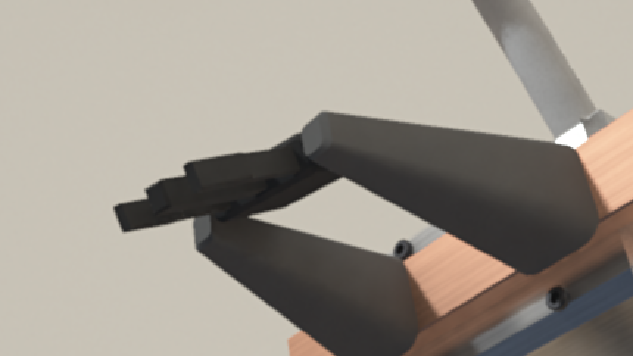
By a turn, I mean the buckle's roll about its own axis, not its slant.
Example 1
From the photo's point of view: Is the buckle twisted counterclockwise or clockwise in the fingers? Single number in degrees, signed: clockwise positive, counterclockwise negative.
8.5
